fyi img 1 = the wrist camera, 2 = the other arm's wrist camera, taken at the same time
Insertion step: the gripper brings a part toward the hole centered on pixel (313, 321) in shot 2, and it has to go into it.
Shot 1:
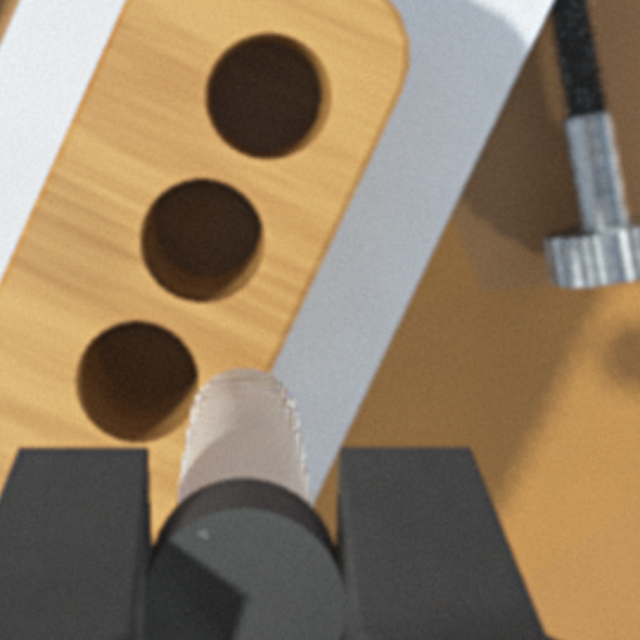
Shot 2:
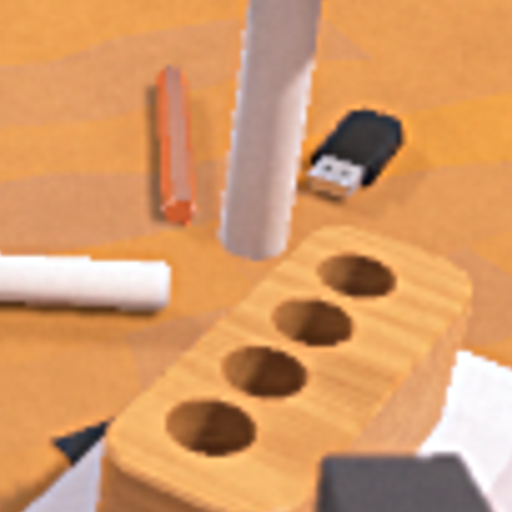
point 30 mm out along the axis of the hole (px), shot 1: (113, 442)

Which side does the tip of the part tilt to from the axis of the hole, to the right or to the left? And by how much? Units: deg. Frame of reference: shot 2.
0.2° right
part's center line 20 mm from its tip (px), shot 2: (267, 133)
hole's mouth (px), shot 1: (137, 382)
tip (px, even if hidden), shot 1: (243, 418)
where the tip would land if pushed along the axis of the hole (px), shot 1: (244, 395)
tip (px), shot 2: (251, 243)
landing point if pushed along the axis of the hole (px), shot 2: (242, 306)
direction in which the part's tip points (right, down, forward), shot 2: [-0.02, 0.85, 0.53]
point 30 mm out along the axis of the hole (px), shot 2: (341, 161)

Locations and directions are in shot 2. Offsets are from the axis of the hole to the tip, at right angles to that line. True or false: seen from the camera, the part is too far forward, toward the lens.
False

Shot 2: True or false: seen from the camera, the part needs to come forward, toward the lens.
True
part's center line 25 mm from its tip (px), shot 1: (243, 479)

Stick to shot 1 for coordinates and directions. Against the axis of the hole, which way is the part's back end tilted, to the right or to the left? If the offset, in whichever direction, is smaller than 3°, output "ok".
ok
